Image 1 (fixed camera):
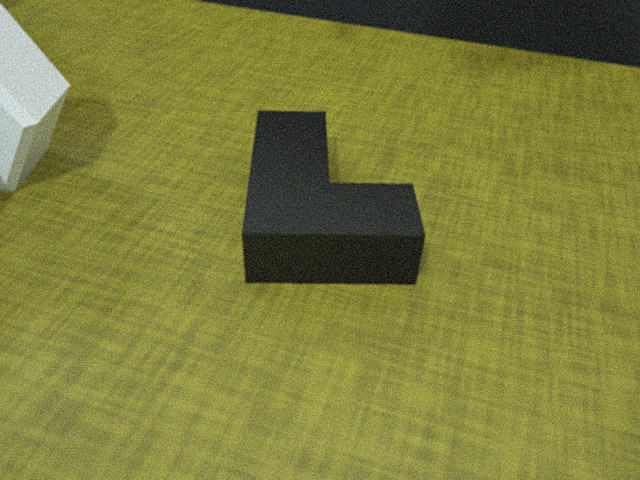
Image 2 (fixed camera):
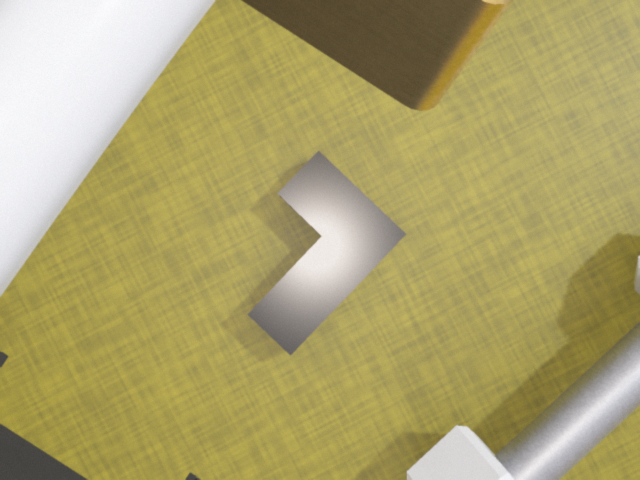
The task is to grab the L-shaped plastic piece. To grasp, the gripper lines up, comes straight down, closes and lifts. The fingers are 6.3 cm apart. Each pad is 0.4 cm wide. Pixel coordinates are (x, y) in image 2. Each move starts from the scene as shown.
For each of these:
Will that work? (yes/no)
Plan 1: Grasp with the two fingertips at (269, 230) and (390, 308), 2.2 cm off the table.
no
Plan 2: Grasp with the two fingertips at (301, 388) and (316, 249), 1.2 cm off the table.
no
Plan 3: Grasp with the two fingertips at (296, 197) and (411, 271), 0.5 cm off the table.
no
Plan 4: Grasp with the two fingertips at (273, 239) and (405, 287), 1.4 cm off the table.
yes
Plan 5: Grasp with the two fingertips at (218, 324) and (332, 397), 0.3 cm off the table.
no
